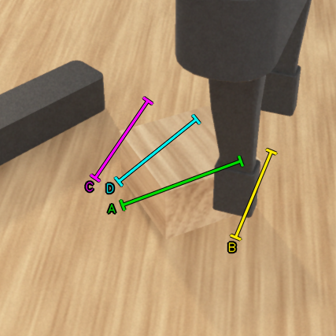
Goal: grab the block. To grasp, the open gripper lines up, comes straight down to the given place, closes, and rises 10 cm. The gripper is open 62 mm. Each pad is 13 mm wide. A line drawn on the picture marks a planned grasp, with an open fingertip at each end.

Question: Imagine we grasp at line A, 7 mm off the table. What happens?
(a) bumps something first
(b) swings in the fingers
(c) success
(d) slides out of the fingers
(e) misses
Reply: c
